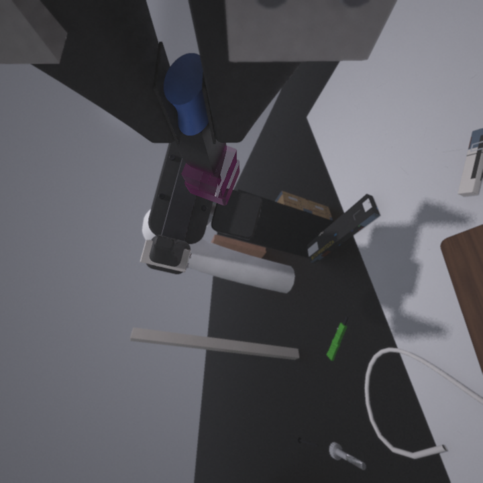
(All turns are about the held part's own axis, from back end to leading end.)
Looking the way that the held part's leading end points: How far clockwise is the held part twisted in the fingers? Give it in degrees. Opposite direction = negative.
21
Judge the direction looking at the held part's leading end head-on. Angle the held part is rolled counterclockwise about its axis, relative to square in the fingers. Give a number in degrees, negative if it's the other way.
21
